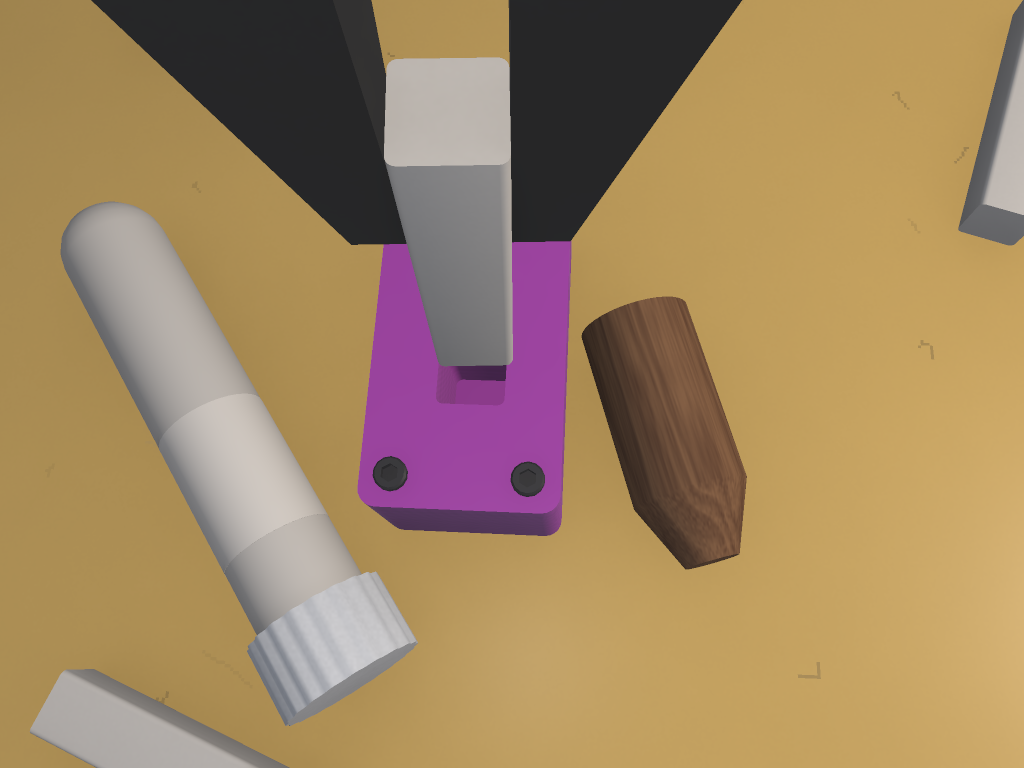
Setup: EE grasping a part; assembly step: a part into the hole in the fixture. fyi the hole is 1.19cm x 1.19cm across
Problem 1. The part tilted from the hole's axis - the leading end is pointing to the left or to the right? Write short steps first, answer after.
Leading end at (475, 330)
50 mm back along its center line: (453, 153)
If it were straight, that would be at (425, 152)
The difference has a component of 26.4 px to the right
At about 9.89 px/mm, that's 26.4 / 9.89 = 2.7 mm
Its rear end leans asin(2.7 / 50) = 3° that way, so its leading end points to the left
=> Left
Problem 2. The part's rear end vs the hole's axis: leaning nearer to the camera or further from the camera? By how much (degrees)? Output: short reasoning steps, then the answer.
If it were straight, the part would be seen about 22° from end-on
It's seen about 21° from end-on
Its rear end leans 22 - 21 = 1° nearer to the camera, so its leading end points further from the camera
=> Nearer, 1 degree
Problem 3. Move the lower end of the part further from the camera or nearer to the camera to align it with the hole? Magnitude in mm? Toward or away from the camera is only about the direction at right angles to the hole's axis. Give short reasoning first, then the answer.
Leading end at (475, 330), hole at (472, 371)
Gap along the axis ≈ 16.7 mm
Pushed straight in, it lands at (484, 364)
Its miss has a component of 2.7 px further from the camera
Scale that way ≈ 5.42 px/mm
Offset = 2.7 / 5.42 = 0.5 mm
=> Nearer, 0.5 mm
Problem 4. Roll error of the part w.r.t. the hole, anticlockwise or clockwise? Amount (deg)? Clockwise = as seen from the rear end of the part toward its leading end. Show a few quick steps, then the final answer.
Across its leading end, its midline runs from (437, 331) to (512, 329)
Matched to the hole, that would run from (438, 328) to (512, 332)
So it's rolled about 4° anticlockwise
=> Anticlockwise, 4 degrees
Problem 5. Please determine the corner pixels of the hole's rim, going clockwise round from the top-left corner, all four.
(440, 338), (508, 340), (504, 405), (435, 403)
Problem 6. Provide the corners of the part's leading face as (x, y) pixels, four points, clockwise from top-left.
(438, 296), (511, 295), (513, 365), (437, 366)
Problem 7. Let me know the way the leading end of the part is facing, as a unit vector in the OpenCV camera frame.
[-0.01, 0.30, 0.95]
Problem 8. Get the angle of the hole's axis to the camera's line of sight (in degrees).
19 degrees
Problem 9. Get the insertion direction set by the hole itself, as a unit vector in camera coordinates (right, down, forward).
[0.05, 0.30, 0.95]
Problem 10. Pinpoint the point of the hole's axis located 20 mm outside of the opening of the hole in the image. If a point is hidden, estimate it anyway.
(458, 330)
